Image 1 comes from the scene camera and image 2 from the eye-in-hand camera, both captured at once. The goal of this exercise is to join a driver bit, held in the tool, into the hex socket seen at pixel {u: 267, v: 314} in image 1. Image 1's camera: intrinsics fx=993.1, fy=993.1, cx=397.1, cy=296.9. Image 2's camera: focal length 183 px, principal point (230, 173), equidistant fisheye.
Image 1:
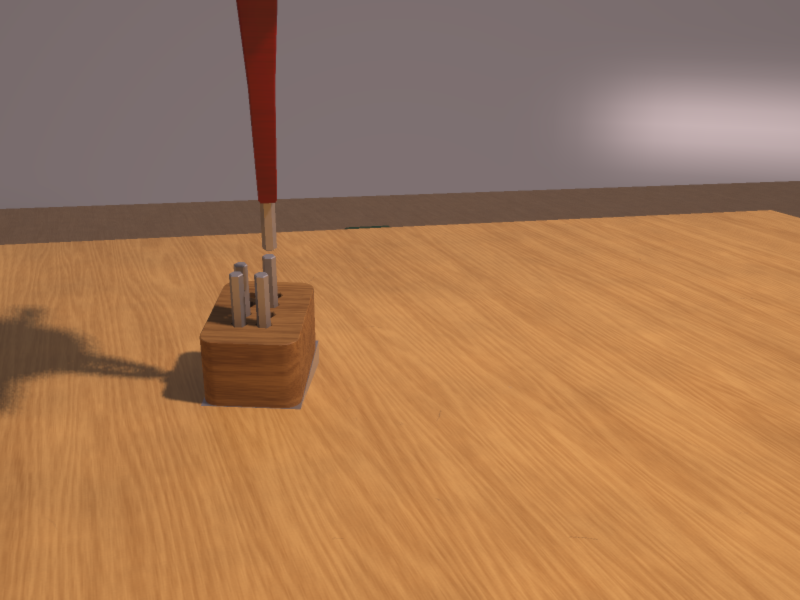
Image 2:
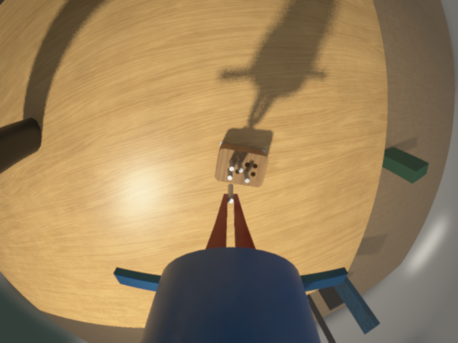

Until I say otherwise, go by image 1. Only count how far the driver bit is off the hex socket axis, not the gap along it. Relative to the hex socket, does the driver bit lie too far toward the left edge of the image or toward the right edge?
It lies too far toward the right edge.
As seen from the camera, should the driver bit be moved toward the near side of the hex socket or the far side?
far
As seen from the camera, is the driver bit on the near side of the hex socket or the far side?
near
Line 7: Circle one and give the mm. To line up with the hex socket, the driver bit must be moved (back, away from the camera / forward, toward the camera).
Back, away from the camera, 9.3 mm
